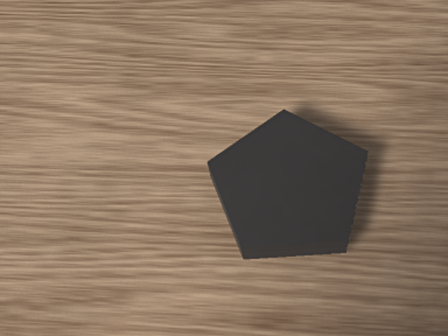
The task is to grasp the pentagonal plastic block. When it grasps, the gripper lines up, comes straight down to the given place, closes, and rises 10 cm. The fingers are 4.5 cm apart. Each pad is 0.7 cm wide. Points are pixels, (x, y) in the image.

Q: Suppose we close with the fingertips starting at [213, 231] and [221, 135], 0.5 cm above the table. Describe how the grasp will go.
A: It slips out as the fingers close.
